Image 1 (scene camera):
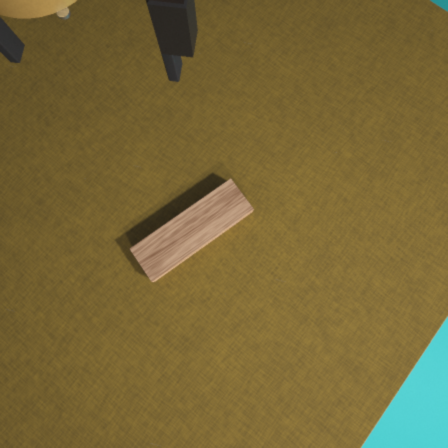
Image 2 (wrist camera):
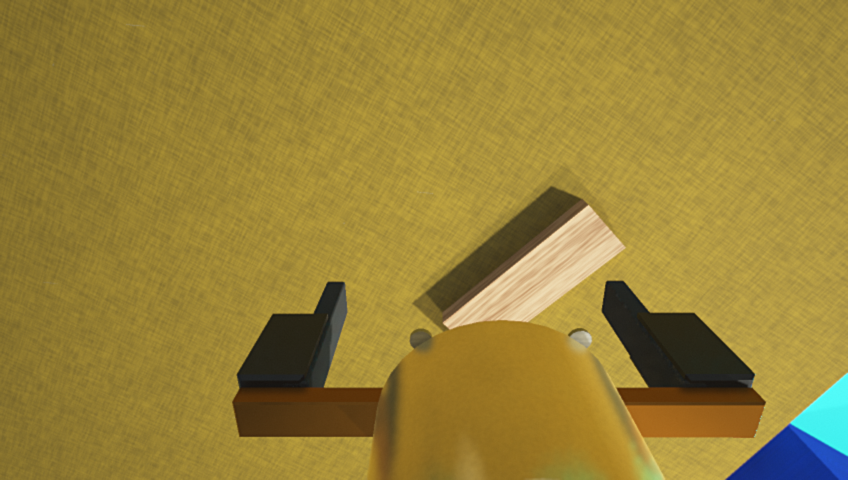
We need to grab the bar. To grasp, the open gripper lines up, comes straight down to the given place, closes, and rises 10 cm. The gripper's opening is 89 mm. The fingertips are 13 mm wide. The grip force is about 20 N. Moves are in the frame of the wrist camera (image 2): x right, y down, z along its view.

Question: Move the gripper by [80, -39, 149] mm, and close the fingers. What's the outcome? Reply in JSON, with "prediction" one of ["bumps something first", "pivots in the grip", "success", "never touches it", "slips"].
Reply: {"prediction": "slips"}
